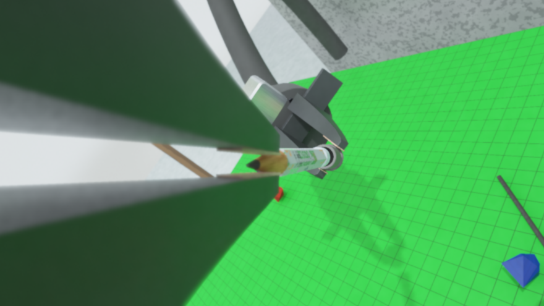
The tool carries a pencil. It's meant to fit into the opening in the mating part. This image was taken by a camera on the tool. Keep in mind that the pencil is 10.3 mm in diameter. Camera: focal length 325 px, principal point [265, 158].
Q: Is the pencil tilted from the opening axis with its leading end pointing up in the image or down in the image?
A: Up

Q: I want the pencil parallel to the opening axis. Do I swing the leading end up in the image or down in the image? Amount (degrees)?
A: 2.8° down

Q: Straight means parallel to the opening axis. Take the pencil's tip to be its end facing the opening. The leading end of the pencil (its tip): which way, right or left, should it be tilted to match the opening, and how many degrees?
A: Left, 2.3°

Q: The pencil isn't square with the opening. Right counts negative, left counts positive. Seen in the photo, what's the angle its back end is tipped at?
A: 2.3°

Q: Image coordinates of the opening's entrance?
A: [323, 156]

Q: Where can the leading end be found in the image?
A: [320, 157]

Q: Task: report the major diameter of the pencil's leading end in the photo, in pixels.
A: 16

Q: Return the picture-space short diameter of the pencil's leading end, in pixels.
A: 15

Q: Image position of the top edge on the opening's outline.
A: [323, 146]

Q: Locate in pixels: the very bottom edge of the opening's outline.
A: [323, 166]

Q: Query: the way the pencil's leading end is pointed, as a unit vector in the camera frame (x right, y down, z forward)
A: [0.38, -0.03, 0.92]

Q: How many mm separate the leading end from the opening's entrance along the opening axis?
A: Unclear from nearly end-on: roughly 10 to 30 mm. A look from the side would settle it.

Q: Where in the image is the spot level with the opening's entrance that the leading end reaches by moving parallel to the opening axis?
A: [328, 158]
